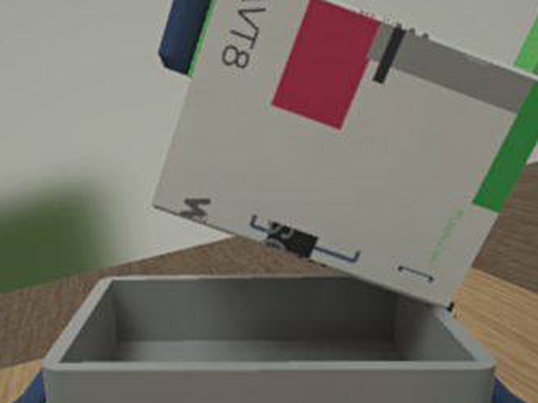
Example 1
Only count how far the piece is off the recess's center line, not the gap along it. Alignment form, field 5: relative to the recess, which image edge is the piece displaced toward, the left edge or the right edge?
Right edge
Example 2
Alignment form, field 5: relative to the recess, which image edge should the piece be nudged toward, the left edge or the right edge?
Left edge
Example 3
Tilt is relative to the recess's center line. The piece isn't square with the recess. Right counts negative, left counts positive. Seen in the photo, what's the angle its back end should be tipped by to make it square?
21°
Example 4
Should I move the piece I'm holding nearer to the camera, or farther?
I should move it nearer.
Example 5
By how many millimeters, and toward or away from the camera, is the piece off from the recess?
18.5 mm away from the camera.
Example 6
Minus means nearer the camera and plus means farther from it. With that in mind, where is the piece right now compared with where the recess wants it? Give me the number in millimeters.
+18.5 mm
